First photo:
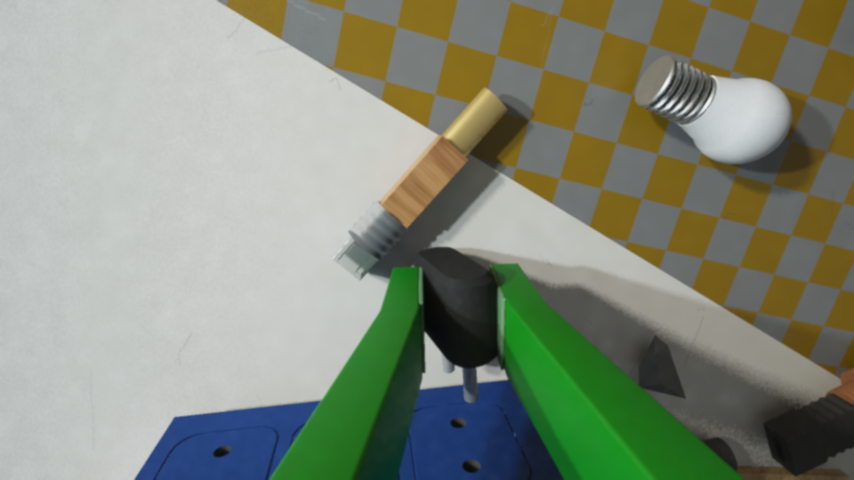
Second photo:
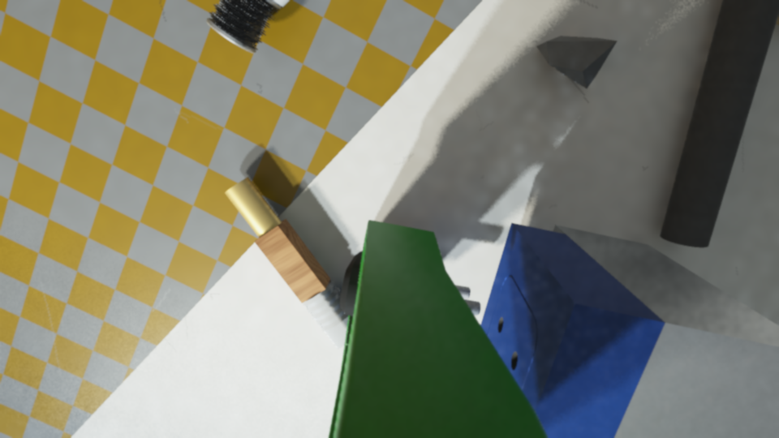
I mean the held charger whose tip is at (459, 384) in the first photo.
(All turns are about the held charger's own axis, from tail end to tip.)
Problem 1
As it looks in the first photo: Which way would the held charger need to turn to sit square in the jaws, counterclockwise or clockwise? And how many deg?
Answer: clockwise, 18 deg

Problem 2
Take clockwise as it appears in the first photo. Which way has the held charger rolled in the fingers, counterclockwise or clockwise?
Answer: counterclockwise

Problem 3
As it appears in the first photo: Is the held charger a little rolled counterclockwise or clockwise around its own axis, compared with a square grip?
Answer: counterclockwise
